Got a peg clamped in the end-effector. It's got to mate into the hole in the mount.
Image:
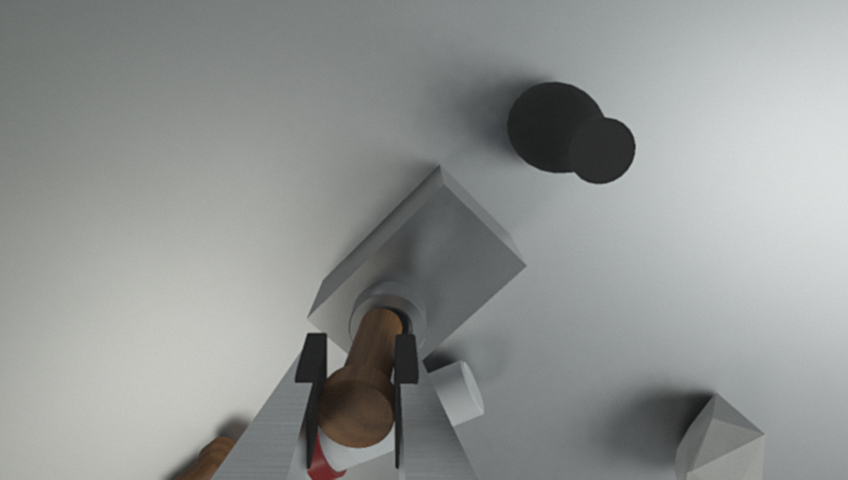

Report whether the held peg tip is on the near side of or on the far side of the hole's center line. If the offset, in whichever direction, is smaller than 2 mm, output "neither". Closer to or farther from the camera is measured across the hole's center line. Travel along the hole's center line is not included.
neither
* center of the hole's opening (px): (387, 329)
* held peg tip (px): (380, 327)
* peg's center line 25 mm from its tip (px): (370, 362)
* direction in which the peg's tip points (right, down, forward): [0.06, -0.30, 0.95]
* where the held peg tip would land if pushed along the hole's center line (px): (381, 325)
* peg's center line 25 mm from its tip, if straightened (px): (376, 362)
